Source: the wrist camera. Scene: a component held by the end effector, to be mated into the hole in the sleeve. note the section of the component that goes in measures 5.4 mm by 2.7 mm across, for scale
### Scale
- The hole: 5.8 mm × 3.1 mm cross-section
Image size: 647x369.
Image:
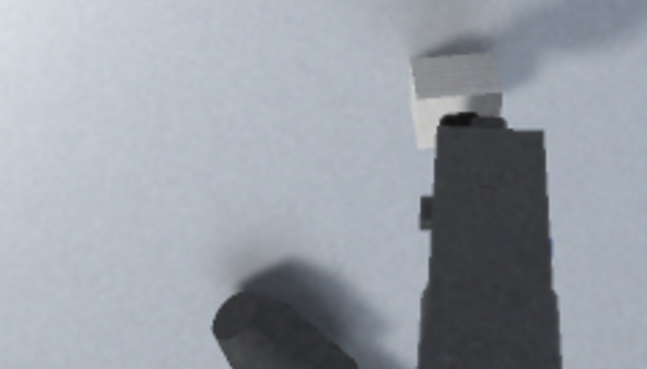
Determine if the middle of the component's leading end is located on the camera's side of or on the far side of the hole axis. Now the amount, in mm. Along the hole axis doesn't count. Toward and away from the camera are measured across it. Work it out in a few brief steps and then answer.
Leading end at (488, 123), hole at (459, 120)
Gap along the axis ≈ 2.0 mm
Pushed straight in, it lands at (486, 114)
Its miss has a component of 0.6 px towards the camera
Scale that way ≈ 5.3 px/mm
Offset = 0.6 / 5.3 = 0.1 mm
Answer: camera's side, 0.1 mm
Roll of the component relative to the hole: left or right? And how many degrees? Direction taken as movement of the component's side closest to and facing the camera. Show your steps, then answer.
Across its leading end, its midline runs from (469, 122) to (508, 124)
Matched to the hole, that would run from (469, 123) to (508, 123)
So it's rolled about 2° right
Answer: right, 2°
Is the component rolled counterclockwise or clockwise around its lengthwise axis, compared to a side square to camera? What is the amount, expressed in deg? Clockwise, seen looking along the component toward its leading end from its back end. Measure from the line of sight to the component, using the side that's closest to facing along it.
clockwise, 3°
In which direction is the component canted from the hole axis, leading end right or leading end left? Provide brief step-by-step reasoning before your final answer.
Leading end at (488, 123)
30 mm back along its center line: (488, 298)
If it were straight, that would be at (530, 294)
The difference has a component of 41.8 px left
At about 8.56 px/mm, that's 41.8 / 8.56 = 4.9 mm
Its back end leans asin(4.9 / 30) = 9° that way, so its leading end points right
Answer: right
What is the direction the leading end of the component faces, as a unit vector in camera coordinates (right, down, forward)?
[0.00, -0.60, 0.80]
